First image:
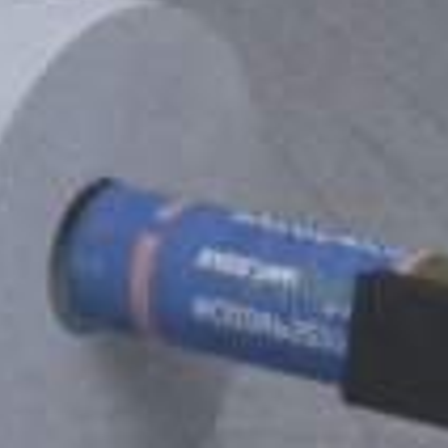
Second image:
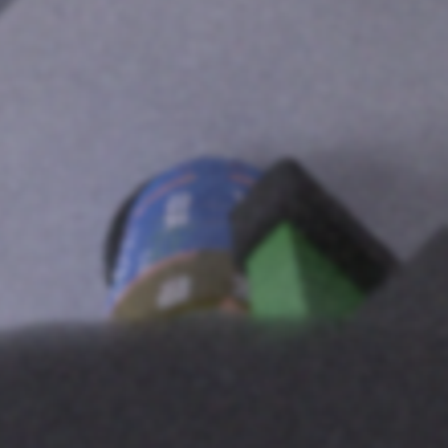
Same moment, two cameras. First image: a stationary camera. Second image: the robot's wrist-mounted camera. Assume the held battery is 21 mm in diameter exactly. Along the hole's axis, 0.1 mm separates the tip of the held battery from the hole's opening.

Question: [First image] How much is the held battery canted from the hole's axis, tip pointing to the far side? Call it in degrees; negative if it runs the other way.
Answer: 0
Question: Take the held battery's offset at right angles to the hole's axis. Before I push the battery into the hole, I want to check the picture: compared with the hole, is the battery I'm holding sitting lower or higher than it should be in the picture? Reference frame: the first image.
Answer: higher
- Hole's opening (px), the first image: [94, 257]
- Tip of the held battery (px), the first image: [106, 254]
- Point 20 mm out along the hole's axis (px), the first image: [206, 283]
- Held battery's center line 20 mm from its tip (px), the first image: [218, 280]
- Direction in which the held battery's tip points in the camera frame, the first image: [-0.84, -0.05, 0.55]
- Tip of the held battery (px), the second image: [214, 241]
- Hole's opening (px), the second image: [198, 260]
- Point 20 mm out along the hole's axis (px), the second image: [196, 300]
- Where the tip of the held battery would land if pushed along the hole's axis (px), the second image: [214, 241]
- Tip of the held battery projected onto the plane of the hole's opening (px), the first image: [106, 254]
